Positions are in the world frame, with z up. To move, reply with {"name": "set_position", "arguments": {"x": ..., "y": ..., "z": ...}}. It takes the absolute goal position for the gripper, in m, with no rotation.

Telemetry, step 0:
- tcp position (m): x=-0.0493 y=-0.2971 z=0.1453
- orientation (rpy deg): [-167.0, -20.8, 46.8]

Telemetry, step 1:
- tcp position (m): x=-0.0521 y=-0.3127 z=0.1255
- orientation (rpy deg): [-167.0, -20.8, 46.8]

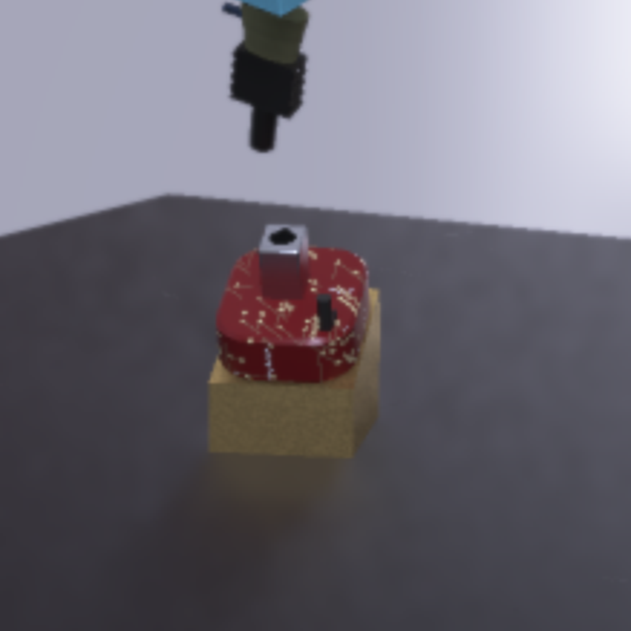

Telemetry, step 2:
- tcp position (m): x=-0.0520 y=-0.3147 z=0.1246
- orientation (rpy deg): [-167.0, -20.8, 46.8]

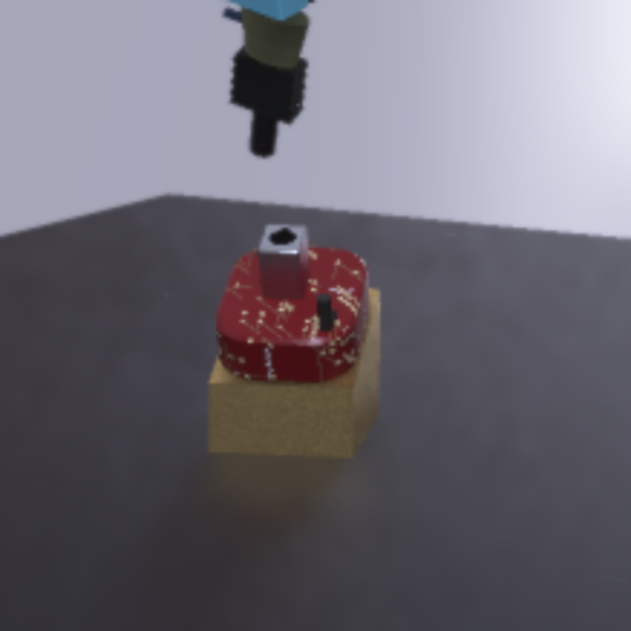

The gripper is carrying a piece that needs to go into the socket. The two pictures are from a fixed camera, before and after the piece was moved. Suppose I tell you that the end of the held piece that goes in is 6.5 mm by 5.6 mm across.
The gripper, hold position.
{"name": "set_position", "arguments": {"x": -0.0520, "y": -0.3147, "z": 0.1246}}
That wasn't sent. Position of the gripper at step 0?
x=-0.0493 y=-0.2971 z=0.1453
